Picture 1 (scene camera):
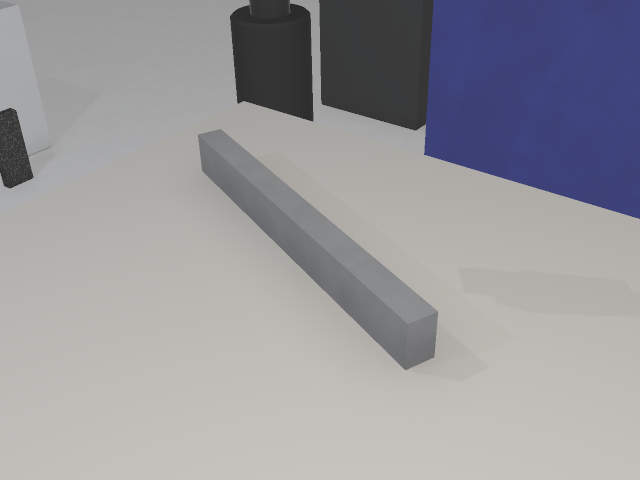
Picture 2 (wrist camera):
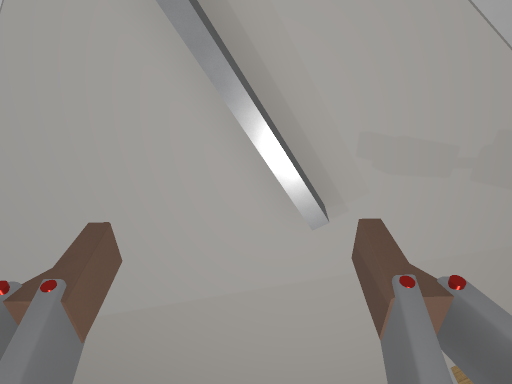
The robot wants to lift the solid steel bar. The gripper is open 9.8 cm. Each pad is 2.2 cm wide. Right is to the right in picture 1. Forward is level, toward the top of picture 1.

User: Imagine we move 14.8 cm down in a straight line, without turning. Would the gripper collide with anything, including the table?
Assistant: No.
